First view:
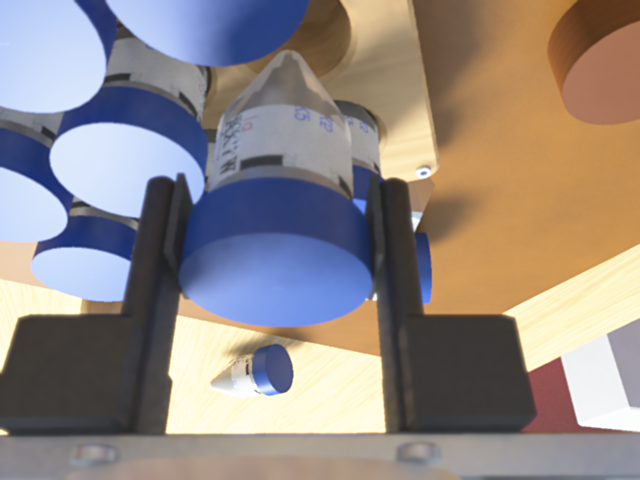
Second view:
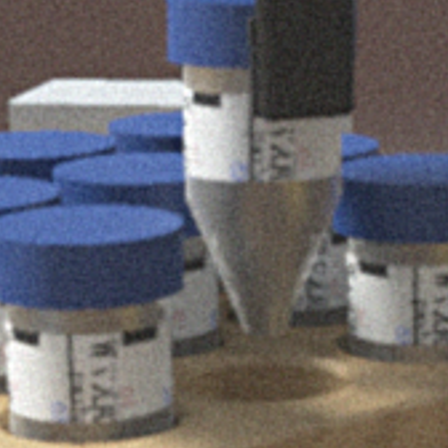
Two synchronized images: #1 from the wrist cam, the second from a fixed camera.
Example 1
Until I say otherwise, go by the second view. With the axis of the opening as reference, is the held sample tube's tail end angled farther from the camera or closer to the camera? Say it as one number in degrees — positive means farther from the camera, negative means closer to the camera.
+1
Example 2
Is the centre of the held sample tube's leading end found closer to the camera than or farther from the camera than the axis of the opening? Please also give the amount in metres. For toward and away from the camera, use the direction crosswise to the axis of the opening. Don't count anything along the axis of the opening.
0.000 m
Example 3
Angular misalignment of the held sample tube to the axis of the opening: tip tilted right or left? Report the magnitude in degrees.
1° left
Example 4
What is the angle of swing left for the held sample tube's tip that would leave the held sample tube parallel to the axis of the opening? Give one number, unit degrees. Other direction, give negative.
-1
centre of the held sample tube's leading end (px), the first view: [289, 62]
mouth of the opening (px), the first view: [289, 39]
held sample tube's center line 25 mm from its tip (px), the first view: [284, 141]
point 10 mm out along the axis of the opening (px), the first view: [289, 66]
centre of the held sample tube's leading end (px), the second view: [264, 331]
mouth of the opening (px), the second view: [266, 377]
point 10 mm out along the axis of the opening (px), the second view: [265, 322]
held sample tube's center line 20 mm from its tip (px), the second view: [263, 220]
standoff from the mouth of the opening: 0.008 m
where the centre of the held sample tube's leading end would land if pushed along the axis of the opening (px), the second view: [265, 377]
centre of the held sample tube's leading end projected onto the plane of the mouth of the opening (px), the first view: [289, 39]
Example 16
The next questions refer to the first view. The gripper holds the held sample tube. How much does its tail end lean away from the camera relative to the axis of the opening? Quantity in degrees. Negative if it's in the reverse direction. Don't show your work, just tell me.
-1
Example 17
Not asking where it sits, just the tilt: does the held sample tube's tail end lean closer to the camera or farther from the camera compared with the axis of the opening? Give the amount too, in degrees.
1° closer
